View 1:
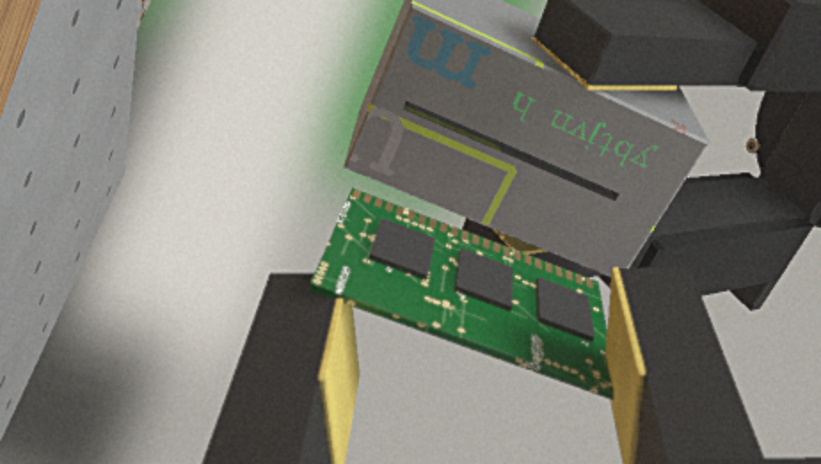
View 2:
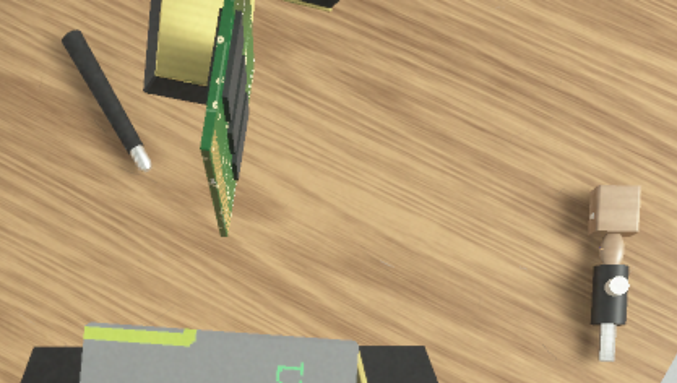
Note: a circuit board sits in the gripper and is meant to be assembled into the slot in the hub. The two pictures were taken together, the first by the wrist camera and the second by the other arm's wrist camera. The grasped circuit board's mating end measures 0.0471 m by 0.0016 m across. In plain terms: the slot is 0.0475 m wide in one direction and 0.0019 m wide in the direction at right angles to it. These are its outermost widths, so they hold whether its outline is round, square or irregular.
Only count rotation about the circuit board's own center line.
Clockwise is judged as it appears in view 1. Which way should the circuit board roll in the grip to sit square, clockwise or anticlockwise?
anticlockwise
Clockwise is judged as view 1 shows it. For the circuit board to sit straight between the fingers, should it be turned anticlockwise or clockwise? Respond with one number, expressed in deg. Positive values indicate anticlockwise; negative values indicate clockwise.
23
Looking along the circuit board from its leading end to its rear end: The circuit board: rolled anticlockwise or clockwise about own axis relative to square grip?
anticlockwise
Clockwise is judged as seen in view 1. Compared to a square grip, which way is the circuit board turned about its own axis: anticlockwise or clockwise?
clockwise
